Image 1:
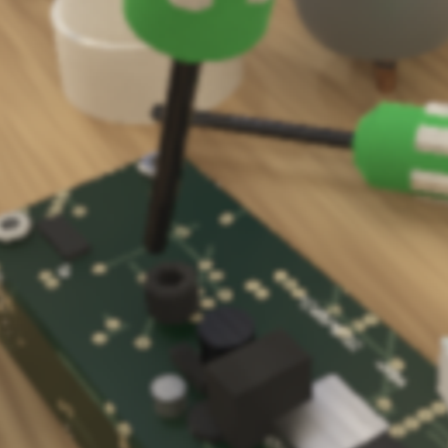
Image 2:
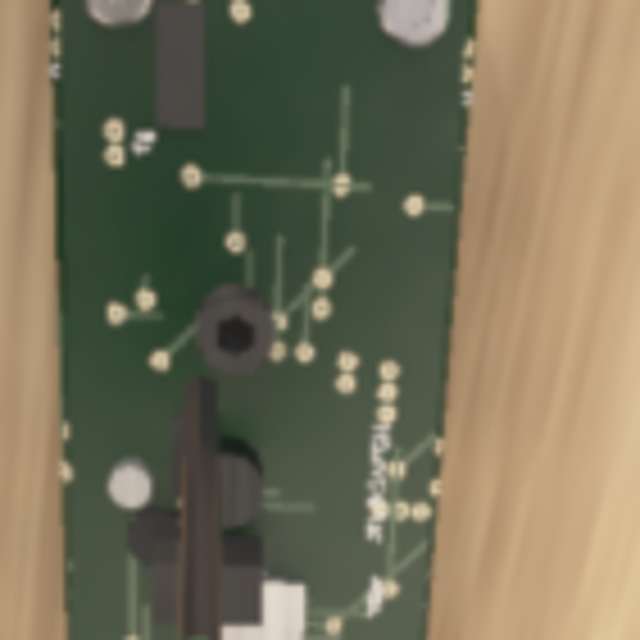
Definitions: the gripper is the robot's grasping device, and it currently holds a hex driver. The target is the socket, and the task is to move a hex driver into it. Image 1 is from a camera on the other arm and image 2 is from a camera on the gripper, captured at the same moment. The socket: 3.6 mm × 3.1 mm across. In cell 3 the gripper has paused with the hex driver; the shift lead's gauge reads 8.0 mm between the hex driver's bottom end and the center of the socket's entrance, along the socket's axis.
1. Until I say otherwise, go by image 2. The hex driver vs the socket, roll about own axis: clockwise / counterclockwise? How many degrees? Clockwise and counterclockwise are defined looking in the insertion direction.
Can't tell exactly from this view: probably between 14° clockwise and 16° counterclockwise. I'd look again from closer, or from another side.
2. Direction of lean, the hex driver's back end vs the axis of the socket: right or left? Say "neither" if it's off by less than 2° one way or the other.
neither
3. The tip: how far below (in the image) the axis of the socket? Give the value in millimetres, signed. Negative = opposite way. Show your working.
Tip at x=201, y=389, socket at x=235, y=336
Gap along the axis ≈ 8.0 mm
Pushed straight in, it lands at x=201, y=366
Its miss has a component of 29.3 px toward the bottom of the picture
Scale that way ≈ 11.94 px/mm
Offset = 29.3 / 11.94 = 2.5 mm
So: 2.5
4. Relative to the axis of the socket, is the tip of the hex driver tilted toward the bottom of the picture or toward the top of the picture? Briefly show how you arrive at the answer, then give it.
Tip at x=201, y=389
20 mm back along its center line: x=201, y=544
If it were straight, that would be at x=200, y=457
The difference has a component of 91.8 px toward the bottom of the picture
At about 13.39 px/mm, that's 91.8 / 13.39 = 6.9 mm
Its back end leans asin(6.9 / 20) = 20° that way, so its tip points toward the top of the picture
So: Up
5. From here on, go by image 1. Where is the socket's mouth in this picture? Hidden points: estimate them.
x=170, y=277
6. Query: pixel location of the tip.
x=155, y=245
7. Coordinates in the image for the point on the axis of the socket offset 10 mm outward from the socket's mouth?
x=162, y=211
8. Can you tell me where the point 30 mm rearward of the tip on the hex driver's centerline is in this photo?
x=185, y=71
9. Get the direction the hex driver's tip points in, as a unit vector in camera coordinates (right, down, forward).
[-0.06, 0.63, 0.77]
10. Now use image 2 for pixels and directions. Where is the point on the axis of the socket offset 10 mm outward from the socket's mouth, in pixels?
x=237, y=363
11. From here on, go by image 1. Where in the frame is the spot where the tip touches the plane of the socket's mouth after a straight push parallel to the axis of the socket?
x=161, y=297
